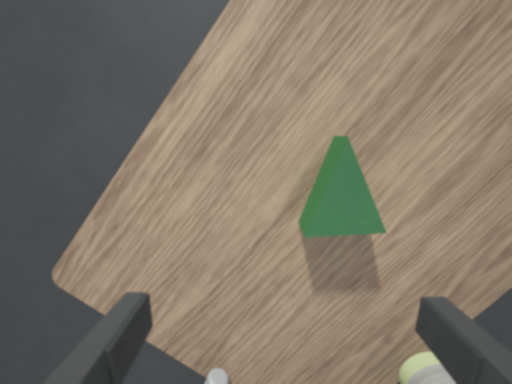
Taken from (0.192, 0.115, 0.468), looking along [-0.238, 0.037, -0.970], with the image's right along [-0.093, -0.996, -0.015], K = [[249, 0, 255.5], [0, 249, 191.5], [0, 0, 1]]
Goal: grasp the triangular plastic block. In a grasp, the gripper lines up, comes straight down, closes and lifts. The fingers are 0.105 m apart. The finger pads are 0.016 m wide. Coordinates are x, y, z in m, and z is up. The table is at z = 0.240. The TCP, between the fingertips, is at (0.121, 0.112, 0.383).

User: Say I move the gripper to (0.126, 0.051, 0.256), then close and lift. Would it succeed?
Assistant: Yes.

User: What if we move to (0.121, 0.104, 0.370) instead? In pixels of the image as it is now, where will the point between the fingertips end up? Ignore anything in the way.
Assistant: (299, 289)

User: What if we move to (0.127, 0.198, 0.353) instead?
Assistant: (113, 271)

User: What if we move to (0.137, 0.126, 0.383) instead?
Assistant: (245, 277)

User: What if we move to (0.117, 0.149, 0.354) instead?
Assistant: (208, 284)
